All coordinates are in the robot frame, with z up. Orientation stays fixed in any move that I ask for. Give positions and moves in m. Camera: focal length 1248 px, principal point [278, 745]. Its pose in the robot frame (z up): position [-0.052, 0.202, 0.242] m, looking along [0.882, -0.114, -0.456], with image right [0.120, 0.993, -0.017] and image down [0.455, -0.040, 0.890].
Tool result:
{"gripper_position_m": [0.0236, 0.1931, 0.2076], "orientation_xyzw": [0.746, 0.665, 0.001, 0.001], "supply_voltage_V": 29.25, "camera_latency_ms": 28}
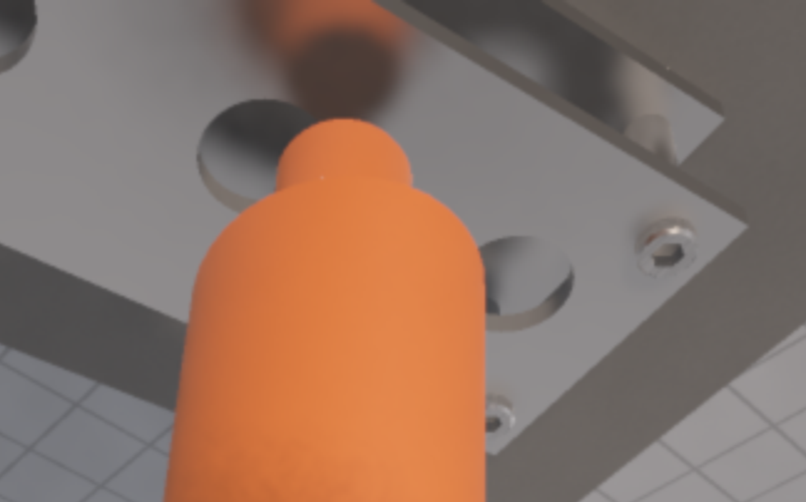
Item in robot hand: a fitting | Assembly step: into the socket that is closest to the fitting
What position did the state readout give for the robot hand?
[0.0236, 0.1931, 0.2076]
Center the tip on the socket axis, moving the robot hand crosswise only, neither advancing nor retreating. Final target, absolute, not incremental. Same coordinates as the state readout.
[0.0263, 0.1856, 0.2076]
